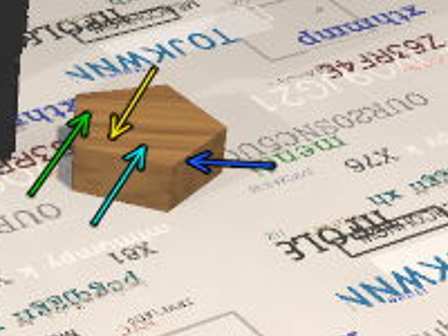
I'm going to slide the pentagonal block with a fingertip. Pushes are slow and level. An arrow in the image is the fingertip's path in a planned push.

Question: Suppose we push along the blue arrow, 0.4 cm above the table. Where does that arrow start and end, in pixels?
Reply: From (272, 165) to (190, 161)

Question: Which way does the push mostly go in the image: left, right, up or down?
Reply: left

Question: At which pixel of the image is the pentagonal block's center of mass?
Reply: (141, 145)

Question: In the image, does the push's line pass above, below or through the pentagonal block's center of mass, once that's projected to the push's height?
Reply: Through it

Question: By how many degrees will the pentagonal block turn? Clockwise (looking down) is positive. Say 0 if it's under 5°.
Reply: 0
